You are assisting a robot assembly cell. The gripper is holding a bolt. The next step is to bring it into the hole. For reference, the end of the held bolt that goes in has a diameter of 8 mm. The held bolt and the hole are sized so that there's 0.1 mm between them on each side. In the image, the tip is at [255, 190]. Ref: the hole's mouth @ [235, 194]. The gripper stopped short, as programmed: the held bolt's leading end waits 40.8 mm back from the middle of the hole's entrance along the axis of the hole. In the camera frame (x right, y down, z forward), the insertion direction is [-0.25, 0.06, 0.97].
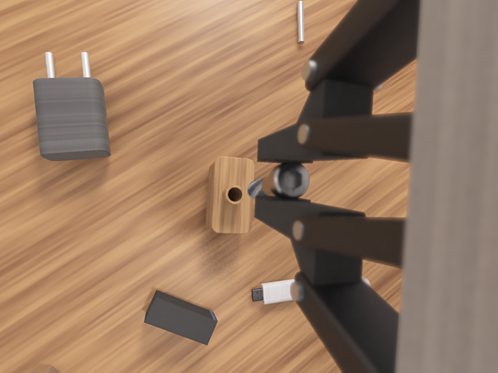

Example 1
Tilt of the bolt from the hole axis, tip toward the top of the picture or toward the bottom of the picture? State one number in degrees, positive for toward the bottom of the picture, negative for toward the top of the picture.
+1

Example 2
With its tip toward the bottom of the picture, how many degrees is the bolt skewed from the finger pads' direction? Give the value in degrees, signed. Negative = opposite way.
+8

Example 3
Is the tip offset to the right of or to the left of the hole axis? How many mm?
Right, 0.7 mm
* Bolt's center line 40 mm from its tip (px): [289, 180]
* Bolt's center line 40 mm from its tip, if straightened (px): [286, 182]
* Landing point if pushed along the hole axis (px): [236, 194]
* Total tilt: 2 degrees
